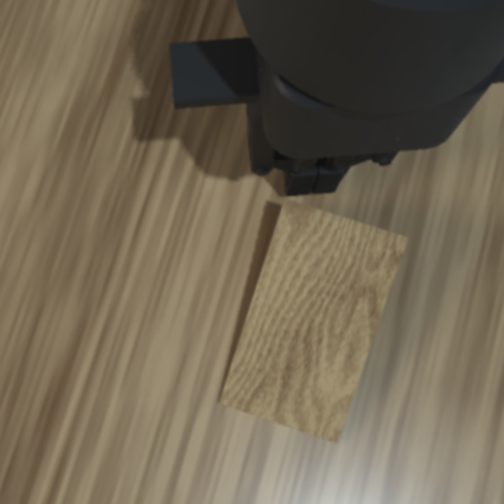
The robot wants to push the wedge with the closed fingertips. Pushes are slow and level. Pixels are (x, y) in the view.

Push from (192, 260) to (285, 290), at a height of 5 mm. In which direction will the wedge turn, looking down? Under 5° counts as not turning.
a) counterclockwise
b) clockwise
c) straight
c
